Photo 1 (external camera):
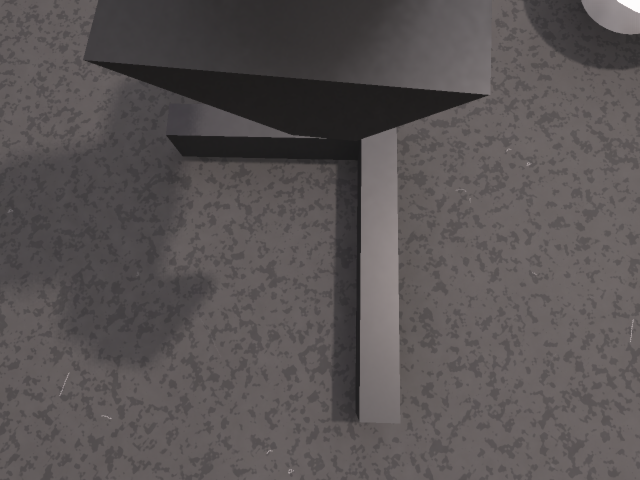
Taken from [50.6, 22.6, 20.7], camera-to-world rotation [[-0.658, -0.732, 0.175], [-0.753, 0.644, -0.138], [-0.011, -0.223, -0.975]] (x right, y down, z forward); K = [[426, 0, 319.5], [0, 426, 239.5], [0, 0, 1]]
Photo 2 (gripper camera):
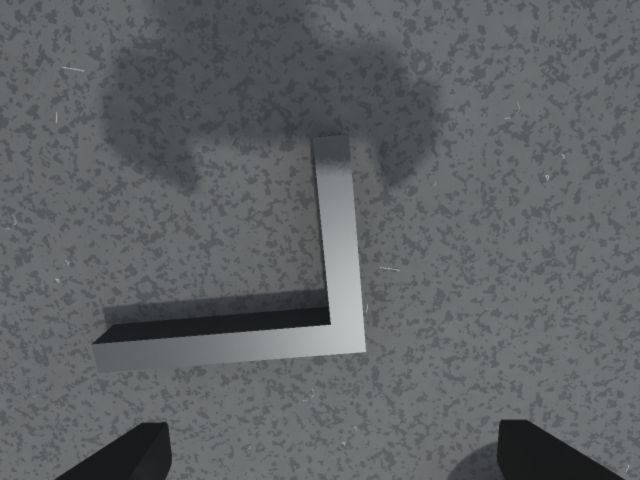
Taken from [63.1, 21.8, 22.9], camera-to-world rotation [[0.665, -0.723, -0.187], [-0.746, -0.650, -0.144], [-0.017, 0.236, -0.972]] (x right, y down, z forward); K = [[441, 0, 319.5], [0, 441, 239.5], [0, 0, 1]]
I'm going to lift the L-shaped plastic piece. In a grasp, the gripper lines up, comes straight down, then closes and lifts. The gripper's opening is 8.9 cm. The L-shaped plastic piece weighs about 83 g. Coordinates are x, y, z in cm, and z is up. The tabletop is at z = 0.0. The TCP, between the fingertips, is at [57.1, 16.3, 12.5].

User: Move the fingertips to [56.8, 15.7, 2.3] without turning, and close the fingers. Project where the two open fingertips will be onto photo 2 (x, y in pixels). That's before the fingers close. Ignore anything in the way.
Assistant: [245, 314] and [423, 311]

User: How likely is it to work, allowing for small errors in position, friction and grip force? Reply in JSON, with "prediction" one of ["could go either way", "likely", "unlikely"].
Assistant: {"prediction": "could go either way"}
